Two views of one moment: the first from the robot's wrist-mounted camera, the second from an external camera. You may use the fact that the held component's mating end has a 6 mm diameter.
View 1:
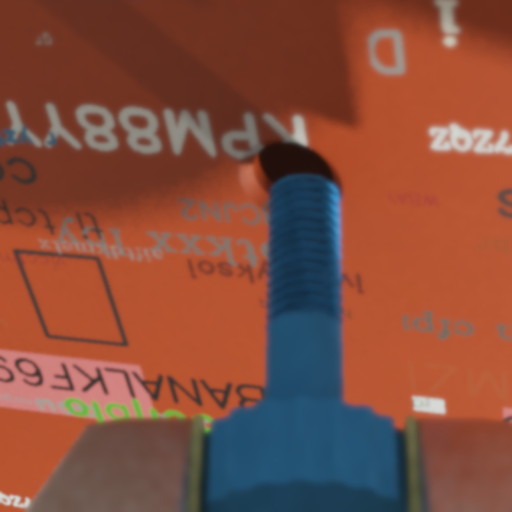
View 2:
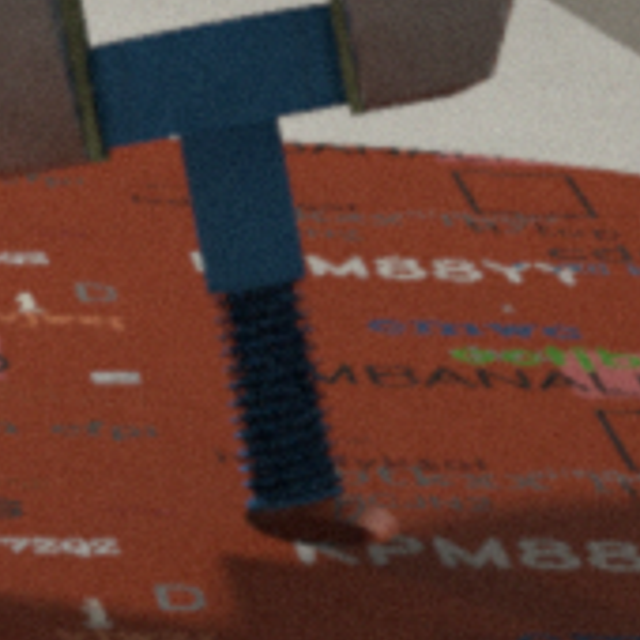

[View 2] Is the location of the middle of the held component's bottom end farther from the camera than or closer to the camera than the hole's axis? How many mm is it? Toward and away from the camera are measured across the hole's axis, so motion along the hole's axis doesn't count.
0.0 mm
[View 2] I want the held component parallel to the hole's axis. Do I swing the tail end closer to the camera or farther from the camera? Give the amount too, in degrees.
Closer, 13°
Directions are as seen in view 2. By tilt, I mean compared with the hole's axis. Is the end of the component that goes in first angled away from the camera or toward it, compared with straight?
toward
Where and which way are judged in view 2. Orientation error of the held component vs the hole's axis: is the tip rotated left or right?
Right
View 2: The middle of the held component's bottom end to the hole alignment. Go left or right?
Right
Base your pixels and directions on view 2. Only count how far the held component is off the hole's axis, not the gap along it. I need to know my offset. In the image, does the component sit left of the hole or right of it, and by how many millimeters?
Left of it, 1.5 mm
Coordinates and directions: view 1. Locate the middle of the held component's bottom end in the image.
[304, 193]
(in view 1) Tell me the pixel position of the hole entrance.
[290, 181]
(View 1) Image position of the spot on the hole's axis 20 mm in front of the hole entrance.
[214, 360]
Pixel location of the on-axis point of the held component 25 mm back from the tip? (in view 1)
[304, 484]
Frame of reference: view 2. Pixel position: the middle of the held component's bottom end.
[297, 501]
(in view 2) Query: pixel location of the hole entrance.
[321, 521]
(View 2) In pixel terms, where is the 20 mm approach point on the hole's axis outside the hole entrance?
[348, 184]
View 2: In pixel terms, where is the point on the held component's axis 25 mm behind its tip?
[217, 70]
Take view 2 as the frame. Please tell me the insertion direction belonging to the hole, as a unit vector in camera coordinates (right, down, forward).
[-0.07, 0.93, 0.36]
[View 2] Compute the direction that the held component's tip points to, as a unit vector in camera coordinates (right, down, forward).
[0.18, 0.98, 0.13]
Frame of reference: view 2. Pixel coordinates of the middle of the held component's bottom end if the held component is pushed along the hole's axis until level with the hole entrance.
[295, 519]
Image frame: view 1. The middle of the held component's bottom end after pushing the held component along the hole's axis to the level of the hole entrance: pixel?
[307, 185]
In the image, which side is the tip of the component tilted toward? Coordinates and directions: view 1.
Left
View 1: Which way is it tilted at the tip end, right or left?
left
